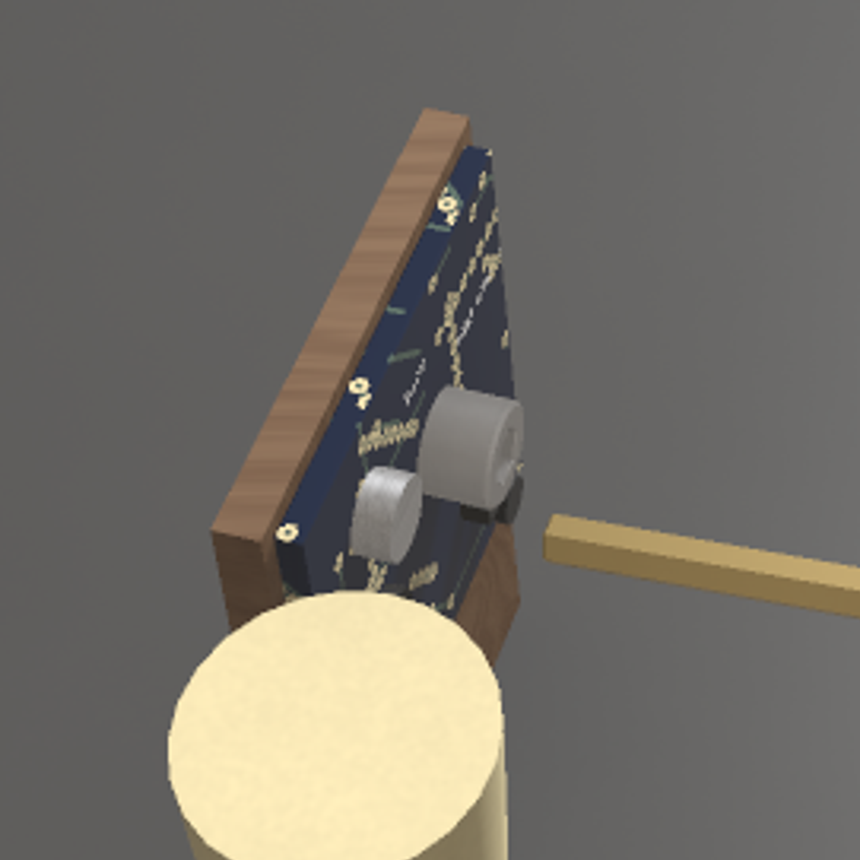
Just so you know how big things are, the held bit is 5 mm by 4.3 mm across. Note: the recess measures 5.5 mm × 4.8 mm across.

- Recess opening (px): (507, 455)
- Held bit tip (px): (549, 538)
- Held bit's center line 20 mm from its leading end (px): (750, 573)
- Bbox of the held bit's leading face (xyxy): [540, 513, 558, 562]
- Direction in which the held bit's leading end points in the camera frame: [-0.96, -0.10, 0.26]
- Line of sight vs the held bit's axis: 72°
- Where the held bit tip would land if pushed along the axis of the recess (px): (512, 529)
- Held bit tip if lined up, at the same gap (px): (545, 464)
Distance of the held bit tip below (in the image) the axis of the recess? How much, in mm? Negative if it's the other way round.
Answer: +6
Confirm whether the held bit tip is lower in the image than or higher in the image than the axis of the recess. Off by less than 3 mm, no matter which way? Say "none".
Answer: Lower
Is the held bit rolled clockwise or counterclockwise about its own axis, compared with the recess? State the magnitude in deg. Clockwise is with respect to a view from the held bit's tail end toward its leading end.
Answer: Unclear from this view: probably between 24° clockwise and 4° counterclockwise. I'd look again from closer, or from another side.
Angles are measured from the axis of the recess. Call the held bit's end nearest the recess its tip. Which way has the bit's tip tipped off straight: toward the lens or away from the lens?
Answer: Away from the lens, by 4°.
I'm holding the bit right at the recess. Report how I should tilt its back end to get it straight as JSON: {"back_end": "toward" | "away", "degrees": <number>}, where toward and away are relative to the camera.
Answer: {"back_end": "away", "degrees": 4}
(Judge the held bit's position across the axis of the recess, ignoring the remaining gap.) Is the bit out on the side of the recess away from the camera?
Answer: Yes
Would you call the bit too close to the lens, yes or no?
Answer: No
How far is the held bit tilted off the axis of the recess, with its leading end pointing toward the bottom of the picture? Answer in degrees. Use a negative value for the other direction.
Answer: +3
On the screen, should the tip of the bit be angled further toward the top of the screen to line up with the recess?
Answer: Yes
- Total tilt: 5°
